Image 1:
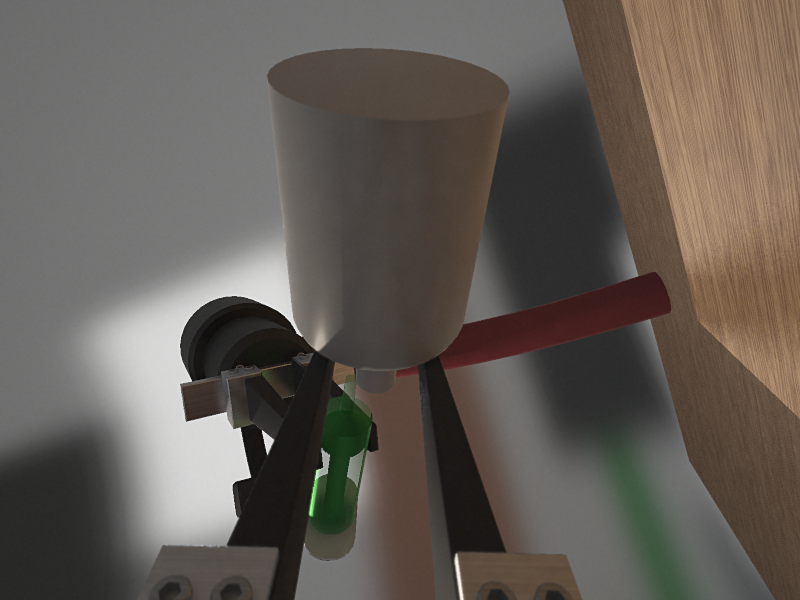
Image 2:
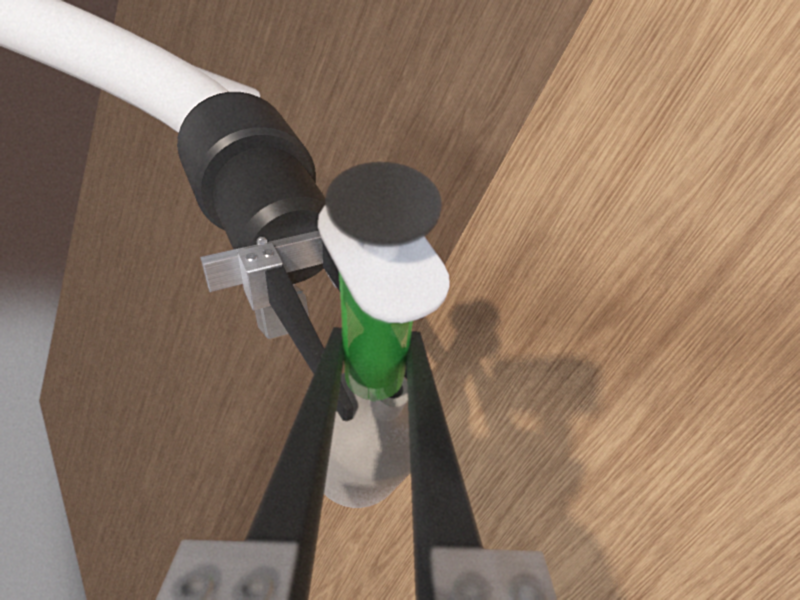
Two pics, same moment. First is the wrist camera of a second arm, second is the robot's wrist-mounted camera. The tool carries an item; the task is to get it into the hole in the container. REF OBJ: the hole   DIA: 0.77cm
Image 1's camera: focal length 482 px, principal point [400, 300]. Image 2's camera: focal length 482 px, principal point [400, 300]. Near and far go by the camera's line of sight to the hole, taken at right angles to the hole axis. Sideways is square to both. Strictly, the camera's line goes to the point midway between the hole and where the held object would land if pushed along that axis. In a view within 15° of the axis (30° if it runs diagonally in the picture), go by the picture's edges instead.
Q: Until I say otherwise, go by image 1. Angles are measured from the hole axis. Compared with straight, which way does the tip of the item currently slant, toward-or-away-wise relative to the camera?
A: Away from the camera
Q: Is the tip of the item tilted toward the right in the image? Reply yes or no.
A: yes
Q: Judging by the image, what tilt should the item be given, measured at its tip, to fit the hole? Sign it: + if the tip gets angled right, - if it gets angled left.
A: -6°
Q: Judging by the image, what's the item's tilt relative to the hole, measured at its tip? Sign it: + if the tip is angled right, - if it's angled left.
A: 6°
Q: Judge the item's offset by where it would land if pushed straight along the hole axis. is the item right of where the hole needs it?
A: no
